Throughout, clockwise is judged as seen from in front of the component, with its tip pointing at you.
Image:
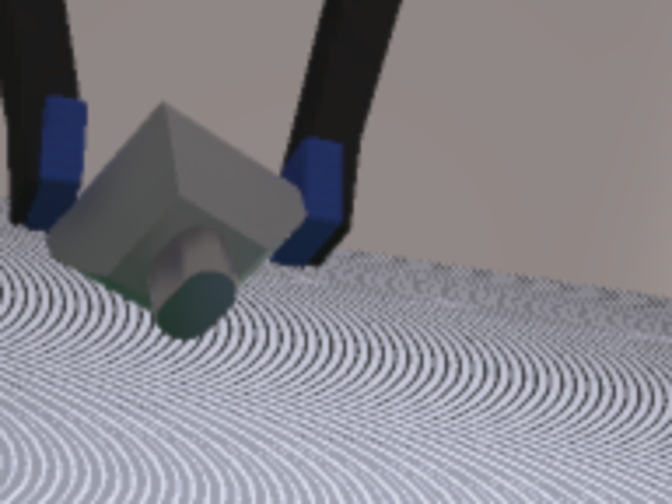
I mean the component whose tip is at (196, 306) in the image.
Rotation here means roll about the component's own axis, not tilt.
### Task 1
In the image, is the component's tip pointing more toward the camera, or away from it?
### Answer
toward

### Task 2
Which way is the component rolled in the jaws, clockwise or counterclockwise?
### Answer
clockwise

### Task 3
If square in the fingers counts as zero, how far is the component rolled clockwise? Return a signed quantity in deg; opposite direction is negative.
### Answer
26
